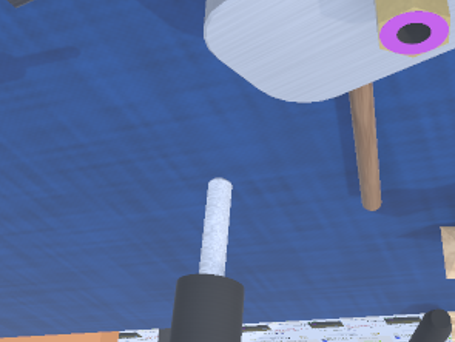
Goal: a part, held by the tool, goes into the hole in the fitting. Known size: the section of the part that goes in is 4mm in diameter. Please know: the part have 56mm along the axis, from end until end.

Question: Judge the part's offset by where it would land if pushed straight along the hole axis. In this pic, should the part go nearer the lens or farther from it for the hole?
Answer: Nearer

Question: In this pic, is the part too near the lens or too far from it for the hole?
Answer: Too far

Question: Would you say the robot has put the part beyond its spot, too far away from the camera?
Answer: Yes

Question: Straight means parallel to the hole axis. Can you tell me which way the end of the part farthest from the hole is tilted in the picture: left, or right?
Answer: Left

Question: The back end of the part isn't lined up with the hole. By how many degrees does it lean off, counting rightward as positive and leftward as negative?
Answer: -2°

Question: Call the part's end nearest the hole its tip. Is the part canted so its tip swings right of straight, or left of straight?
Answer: Right

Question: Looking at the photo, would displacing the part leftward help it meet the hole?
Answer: No
